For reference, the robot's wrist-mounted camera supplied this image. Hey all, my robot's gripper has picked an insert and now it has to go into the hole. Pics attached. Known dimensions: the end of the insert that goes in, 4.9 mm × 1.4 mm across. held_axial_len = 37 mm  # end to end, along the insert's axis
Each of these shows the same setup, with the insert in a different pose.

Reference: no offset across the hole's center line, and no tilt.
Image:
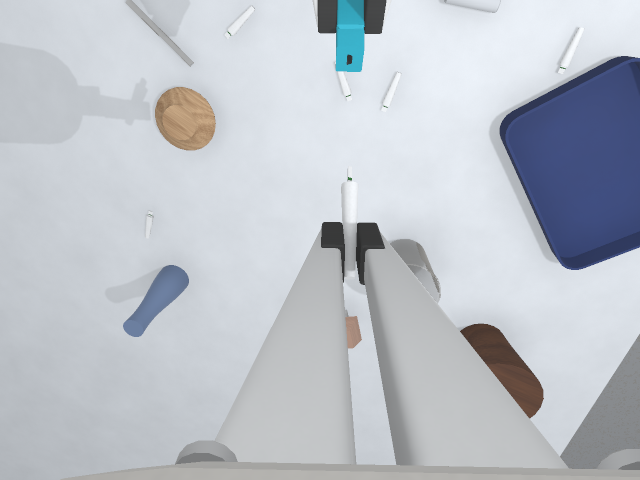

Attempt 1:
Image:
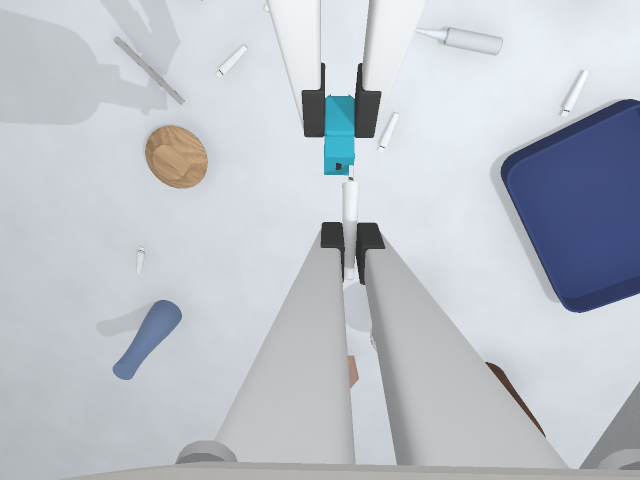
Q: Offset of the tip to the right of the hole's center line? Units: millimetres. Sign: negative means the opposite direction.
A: 4.3

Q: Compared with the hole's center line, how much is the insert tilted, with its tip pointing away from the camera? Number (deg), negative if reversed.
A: -4
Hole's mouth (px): (338, 166)
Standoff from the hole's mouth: 0.3 mm

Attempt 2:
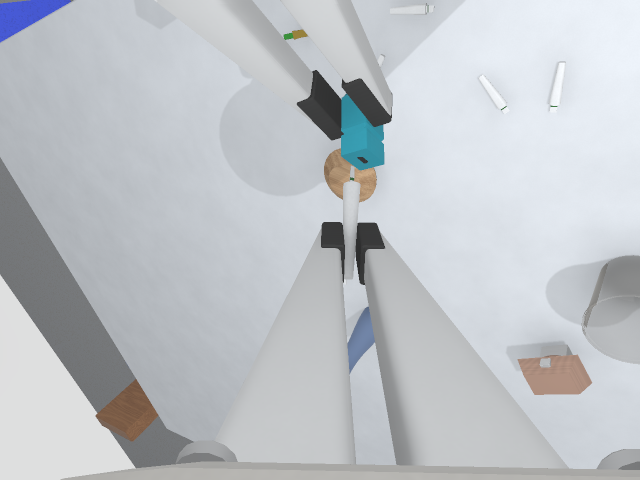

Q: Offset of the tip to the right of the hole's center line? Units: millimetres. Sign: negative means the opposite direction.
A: -3.6

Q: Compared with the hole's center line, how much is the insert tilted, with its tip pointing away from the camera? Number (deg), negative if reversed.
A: 0
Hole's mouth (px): (363, 160)
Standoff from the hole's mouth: 2.8 mm

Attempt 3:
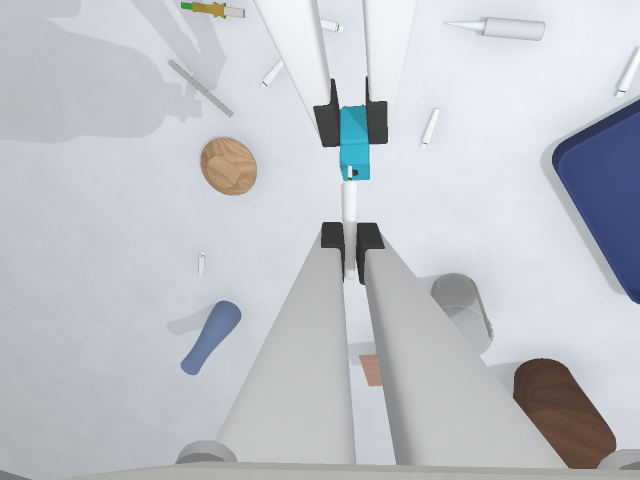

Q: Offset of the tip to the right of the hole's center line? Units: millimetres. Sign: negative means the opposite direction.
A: -1.9

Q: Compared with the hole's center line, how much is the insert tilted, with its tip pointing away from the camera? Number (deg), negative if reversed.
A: -1
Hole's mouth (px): (355, 172)
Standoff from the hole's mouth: 2.3 mm

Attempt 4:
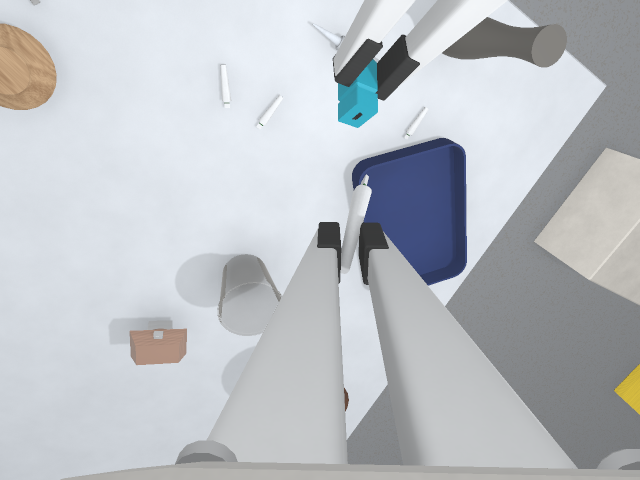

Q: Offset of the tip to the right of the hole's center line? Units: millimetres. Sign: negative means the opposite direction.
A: 2.5

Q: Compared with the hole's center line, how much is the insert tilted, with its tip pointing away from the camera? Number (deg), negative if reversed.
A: 17
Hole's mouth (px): (357, 116)
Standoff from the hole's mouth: 27.6 mm

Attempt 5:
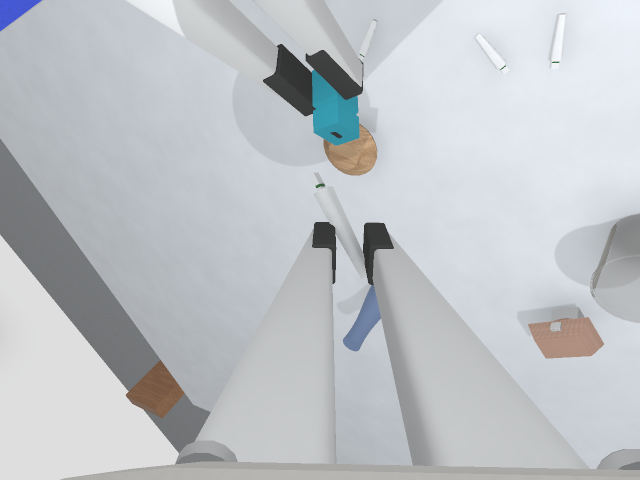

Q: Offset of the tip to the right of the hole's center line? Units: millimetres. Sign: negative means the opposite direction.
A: -7.7

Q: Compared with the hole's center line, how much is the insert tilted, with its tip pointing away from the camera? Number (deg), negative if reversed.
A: -7
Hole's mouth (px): (336, 135)
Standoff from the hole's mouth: 12.2 mm

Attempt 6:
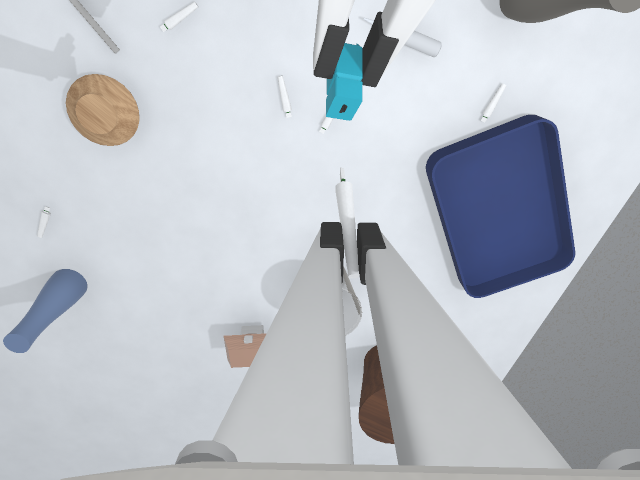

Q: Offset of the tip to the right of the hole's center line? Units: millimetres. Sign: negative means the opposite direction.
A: -0.4

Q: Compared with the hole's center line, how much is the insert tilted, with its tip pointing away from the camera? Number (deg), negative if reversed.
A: 4
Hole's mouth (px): (343, 108)
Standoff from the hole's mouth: 23.5 mm

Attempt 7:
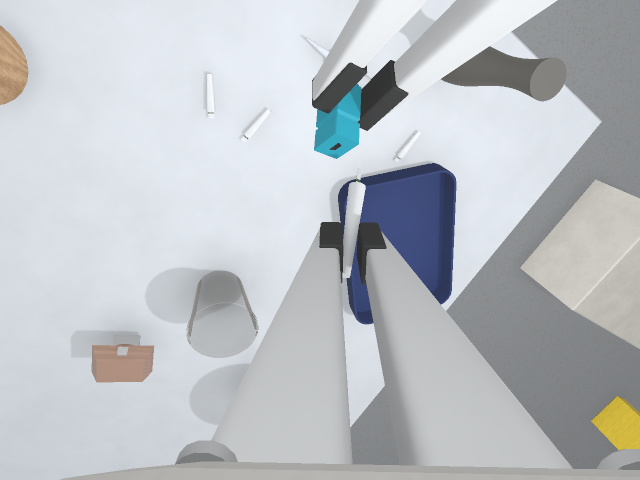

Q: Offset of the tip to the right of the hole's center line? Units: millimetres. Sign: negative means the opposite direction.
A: 8.3

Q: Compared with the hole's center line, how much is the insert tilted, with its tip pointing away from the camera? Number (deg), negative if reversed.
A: 4
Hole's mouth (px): (336, 147)
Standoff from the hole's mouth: 6.3 mm
